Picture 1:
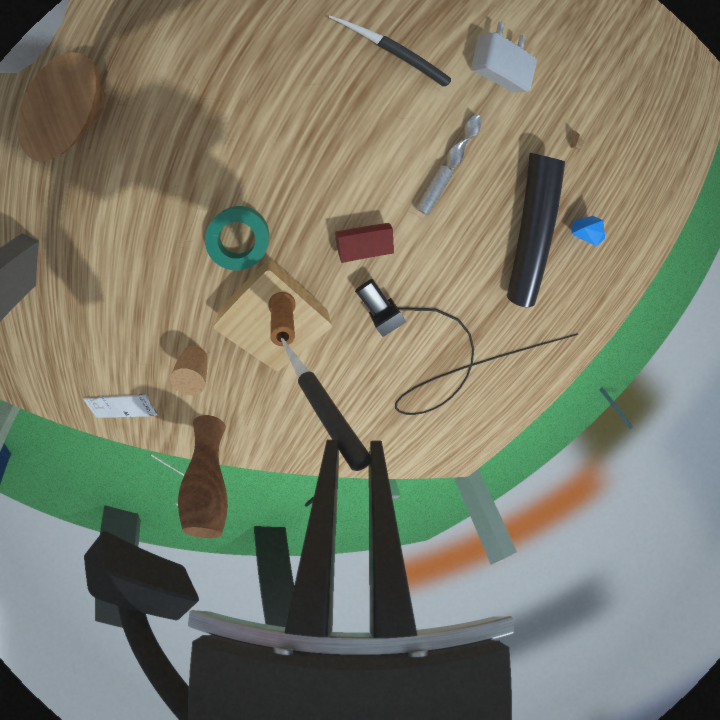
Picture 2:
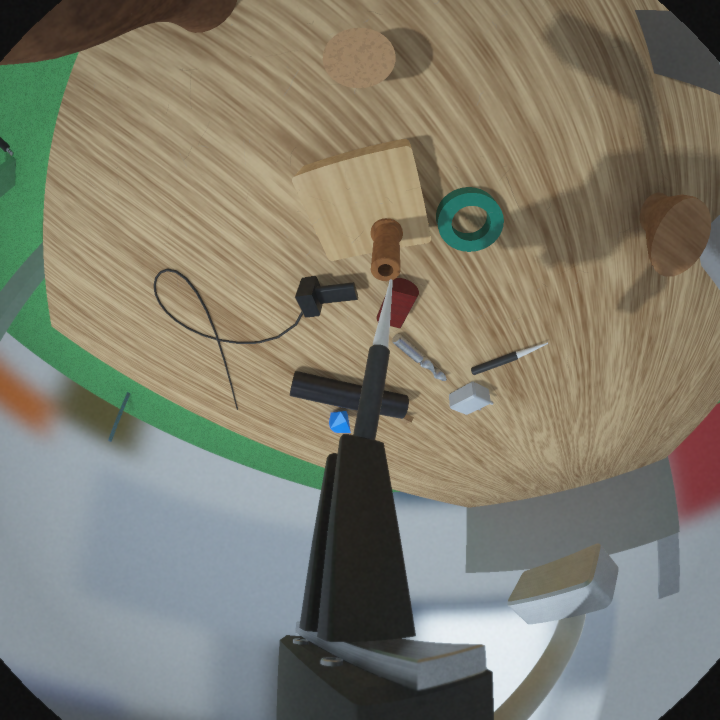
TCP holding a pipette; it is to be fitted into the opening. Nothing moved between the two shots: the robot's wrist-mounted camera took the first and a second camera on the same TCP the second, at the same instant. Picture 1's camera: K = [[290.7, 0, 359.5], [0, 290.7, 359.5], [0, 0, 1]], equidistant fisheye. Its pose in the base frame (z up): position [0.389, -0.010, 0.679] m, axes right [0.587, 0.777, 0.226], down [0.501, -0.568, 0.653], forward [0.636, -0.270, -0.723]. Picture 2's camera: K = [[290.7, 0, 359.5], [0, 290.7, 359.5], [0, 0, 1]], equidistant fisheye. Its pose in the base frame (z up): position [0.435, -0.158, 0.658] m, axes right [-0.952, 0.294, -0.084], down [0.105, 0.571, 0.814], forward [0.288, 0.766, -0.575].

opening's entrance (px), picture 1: (282, 336)
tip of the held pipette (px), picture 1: (282, 339)
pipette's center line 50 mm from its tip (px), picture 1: (321, 402)
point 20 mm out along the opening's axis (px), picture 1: (283, 360)
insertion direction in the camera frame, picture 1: [-0.23, -0.65, 0.72]
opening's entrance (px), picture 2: (385, 270)
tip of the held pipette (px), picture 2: (391, 280)
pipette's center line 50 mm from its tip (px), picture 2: (373, 387)
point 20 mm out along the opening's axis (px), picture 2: (384, 299)
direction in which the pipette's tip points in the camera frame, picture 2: [0.18, -0.93, 0.31]
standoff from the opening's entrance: 5.9 mm
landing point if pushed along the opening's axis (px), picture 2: (391, 272)
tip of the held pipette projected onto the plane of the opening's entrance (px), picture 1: (282, 332)
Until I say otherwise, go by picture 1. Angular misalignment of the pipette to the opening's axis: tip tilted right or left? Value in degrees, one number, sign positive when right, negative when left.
-17.3
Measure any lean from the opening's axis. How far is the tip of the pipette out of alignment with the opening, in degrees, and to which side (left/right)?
17.3 degrees, left
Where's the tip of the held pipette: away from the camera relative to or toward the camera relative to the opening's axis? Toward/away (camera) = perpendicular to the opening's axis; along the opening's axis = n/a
toward
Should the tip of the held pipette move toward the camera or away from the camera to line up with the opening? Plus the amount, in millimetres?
away, 2.9 mm
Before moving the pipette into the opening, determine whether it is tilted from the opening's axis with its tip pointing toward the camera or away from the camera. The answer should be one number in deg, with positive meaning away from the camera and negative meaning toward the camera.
2.7
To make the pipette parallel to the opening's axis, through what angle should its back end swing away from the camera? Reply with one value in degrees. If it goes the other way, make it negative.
2.7
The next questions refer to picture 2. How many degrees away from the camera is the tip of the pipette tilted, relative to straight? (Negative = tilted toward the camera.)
-16.3°
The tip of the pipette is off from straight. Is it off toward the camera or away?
toward
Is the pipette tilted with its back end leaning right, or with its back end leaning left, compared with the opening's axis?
left
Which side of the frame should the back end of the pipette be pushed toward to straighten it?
Right
